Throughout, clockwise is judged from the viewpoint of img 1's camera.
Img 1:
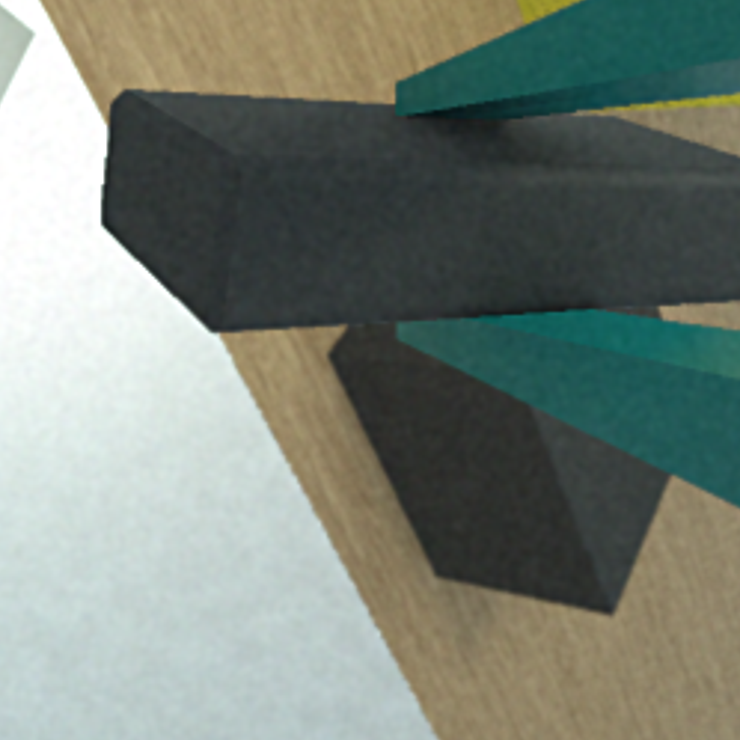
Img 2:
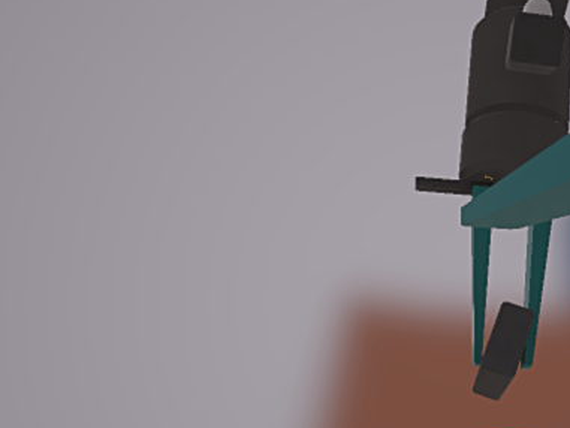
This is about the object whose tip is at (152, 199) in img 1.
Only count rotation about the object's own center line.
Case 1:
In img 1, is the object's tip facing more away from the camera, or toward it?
toward
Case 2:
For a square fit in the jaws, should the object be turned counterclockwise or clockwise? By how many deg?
counterclockwise, 16°
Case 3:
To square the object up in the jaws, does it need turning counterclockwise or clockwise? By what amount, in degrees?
counterclockwise, 16°
